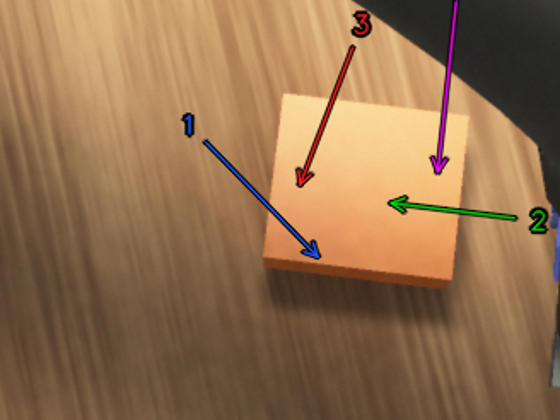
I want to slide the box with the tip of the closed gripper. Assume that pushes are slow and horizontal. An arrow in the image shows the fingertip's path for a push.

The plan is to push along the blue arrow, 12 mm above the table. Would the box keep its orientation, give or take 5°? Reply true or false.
false
